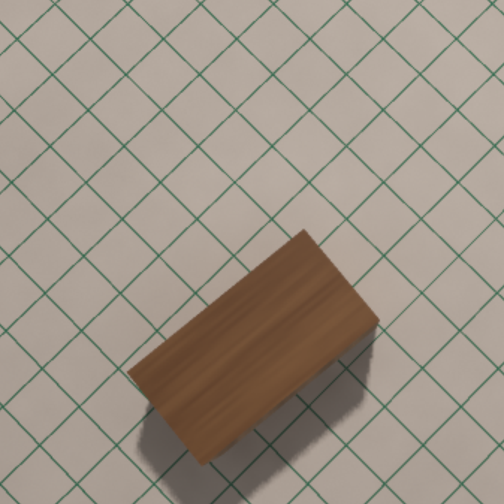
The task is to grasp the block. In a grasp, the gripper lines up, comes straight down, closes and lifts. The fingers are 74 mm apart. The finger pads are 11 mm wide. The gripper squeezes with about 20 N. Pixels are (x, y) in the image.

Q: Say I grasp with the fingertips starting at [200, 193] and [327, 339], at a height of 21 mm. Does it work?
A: No.
